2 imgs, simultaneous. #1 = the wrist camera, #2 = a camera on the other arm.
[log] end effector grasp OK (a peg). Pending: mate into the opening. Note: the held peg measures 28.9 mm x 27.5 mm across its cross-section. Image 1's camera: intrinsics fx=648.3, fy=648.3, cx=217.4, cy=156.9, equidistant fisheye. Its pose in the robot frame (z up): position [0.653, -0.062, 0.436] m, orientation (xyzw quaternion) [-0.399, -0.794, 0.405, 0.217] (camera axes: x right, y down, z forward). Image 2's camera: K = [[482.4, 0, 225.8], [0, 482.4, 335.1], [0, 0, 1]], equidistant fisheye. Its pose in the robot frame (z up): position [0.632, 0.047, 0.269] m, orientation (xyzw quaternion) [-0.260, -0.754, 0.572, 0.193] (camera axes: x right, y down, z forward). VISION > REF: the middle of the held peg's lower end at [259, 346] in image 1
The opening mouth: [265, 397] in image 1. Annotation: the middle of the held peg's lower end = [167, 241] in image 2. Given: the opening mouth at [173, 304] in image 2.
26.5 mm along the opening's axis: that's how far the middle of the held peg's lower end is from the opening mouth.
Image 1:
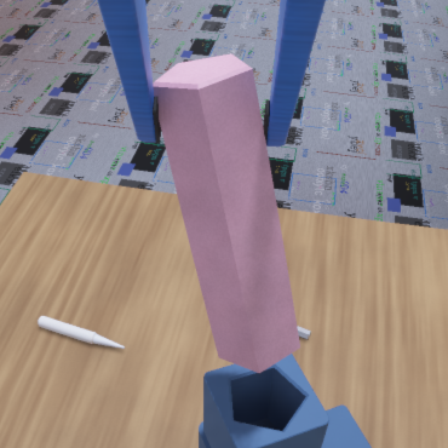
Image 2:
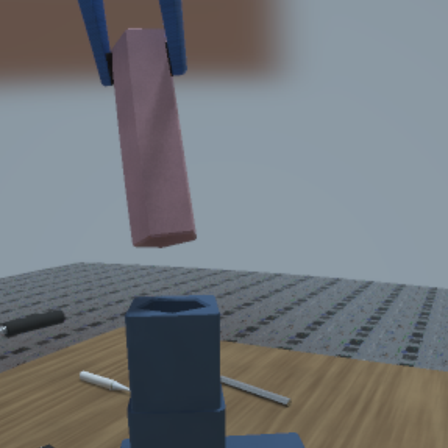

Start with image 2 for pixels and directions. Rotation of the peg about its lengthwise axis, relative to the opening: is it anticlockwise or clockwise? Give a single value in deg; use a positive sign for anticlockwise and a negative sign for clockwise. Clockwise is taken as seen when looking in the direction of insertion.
-23

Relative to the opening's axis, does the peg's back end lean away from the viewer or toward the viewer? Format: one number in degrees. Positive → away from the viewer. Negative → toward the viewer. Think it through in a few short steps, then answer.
If it were straight, the peg would be seen about 86° from end-on
It's seen about 101° from end-on
Its back end leans 101 - 86 = 15° away from the viewer, so its tip points toward the viewer
So: 15

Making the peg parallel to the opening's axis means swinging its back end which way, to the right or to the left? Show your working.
Tip at [167, 241]
50 mm back along its center line: [152, 135]
If it were straight, that would be at [165, 125]
The difference has a component of 13.5 px to the left
At about 2.3 px/mm, that's 13.5 / 2.3 = 5.9 mm
Its back end leans asin(5.9 / 50) = 7° that way, so its tip points to the right
So: Right

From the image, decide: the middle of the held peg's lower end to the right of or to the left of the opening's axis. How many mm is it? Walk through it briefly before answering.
Tip at [167, 241], opening at [173, 304]
Gap along the axis ≈ 26.5 mm
Pushed straight in, it lands at [169, 301]
Its miss has a component of 4.2 px to the left
Scale that way ≈ 2.31 px/mm
Offset = 4.2 / 2.31 = 1.8 mm
So: Left, 1.8 mm

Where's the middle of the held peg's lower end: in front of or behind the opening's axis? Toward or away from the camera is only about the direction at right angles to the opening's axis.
Behind

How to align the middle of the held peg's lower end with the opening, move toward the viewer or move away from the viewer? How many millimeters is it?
Toward, 5.7 mm
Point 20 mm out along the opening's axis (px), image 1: [269, 367]
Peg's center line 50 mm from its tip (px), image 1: [234, 227]
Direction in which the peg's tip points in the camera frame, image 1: [0.19, 0.90, 0.40]
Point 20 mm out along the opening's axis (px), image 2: [171, 257]
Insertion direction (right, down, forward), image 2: [0.01, 0.96, 0.27]
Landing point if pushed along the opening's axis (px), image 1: [255, 387]

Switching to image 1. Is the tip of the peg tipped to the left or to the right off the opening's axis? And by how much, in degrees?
Right, 14 deg

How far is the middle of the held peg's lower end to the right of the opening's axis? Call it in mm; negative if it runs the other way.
-4.5

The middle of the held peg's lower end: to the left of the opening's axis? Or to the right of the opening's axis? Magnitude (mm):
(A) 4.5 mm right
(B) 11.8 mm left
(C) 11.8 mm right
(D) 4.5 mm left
D
